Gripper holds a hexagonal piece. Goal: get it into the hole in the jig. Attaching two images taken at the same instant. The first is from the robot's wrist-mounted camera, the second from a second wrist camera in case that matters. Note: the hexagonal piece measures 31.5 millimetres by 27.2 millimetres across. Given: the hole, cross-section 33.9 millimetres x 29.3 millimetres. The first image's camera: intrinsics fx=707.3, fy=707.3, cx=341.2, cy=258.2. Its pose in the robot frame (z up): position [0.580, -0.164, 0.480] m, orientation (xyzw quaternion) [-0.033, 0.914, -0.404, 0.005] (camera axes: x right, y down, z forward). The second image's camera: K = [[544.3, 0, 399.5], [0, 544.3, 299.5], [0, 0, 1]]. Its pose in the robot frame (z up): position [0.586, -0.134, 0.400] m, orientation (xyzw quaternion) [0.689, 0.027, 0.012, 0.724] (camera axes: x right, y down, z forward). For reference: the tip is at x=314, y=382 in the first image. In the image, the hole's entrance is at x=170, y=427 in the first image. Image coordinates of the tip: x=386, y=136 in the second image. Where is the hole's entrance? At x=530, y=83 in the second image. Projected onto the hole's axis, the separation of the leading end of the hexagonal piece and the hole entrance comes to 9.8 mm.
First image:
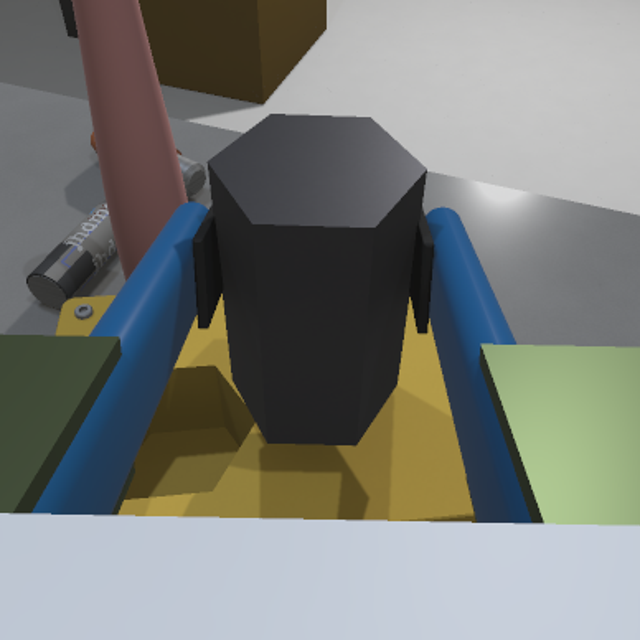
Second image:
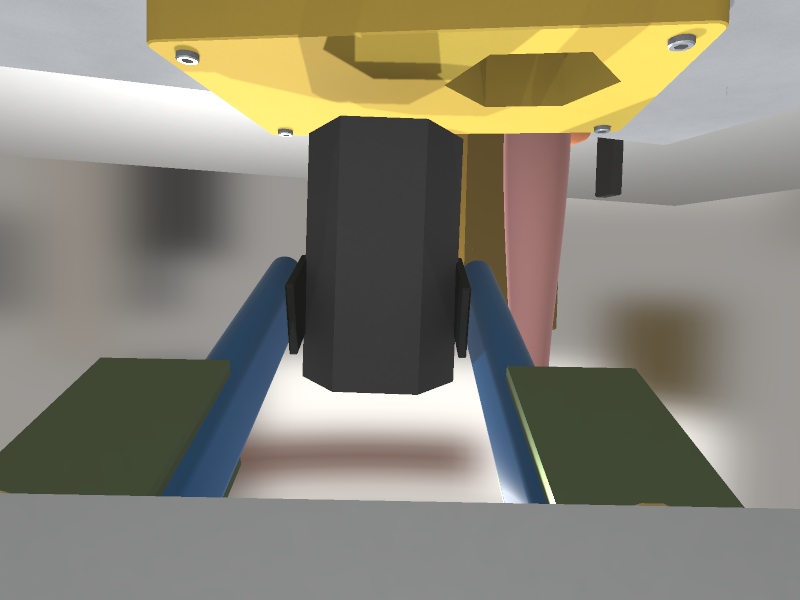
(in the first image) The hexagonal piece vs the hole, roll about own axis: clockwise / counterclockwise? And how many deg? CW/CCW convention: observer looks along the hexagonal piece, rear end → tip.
7 degrees clockwise
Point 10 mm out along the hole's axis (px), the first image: x=162, y=396
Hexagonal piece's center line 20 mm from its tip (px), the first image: x=315, y=309
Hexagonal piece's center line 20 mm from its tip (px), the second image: x=382, y=234
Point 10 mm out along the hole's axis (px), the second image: x=529, y=135
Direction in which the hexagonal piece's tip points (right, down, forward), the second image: [0.04, -1.00, -0.05]
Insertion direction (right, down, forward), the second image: [0.02, -1.00, -0.05]
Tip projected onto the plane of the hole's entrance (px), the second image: x=387, y=87
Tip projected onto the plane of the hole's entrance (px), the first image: x=315, y=412

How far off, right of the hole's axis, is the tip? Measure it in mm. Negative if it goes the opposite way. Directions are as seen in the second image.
-28.4

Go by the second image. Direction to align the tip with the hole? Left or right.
Right
